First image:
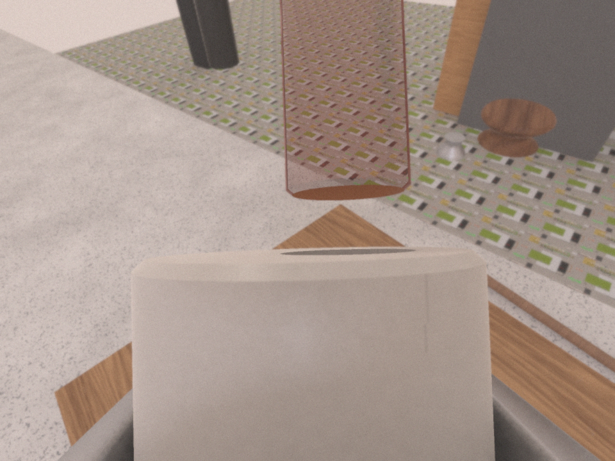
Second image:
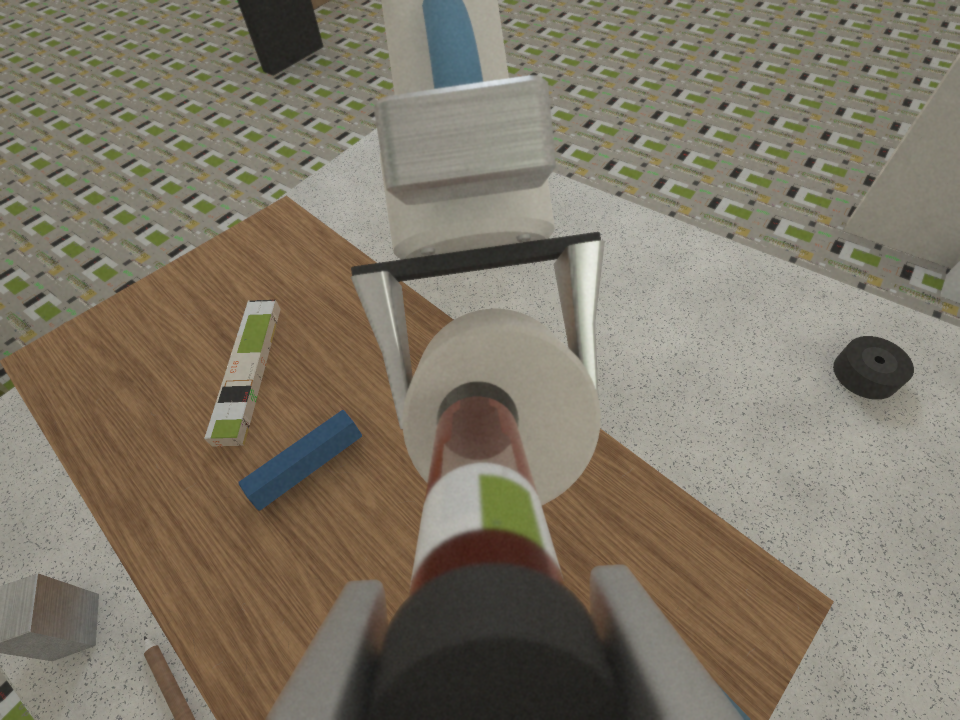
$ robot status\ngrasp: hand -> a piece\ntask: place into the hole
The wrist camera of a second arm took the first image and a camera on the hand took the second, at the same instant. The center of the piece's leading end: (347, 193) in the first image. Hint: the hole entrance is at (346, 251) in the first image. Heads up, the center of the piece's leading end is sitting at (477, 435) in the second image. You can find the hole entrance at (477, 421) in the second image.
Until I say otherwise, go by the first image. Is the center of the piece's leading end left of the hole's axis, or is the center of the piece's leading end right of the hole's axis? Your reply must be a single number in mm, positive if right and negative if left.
+0.5
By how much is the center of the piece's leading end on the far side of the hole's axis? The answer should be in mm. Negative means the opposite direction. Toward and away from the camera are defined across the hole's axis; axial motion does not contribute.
+0.5
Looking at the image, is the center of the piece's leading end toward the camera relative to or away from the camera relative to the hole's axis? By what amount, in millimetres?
Away, 0.5 mm
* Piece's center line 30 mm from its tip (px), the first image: (341, 42)
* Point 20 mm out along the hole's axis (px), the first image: (343, 148)
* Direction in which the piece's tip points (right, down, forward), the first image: [0.03, 1.00, -0.03]
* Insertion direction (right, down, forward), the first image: [0.03, 1.00, -0.03]
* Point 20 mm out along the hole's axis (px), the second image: (479, 444)
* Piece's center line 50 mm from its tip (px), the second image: (482, 521)
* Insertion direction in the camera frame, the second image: [-0.02, -0.20, 0.98]
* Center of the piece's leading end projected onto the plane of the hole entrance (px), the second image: (476, 422)
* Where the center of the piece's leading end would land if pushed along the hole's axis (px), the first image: (349, 251)
